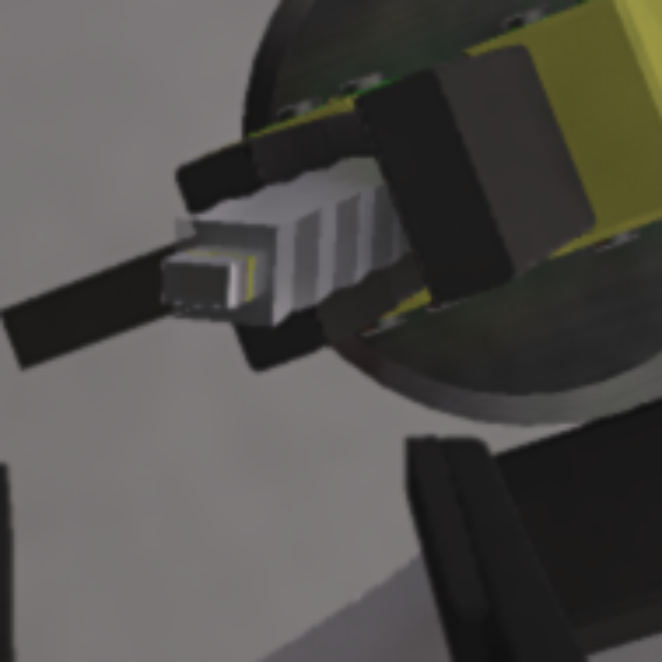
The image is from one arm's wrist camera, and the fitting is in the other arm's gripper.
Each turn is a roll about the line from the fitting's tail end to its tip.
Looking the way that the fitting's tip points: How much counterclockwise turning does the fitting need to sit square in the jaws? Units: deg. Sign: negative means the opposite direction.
-25

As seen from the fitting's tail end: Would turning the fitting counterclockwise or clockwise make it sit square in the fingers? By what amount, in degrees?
clockwise, 25°

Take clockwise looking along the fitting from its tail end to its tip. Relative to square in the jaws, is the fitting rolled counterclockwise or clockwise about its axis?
counterclockwise
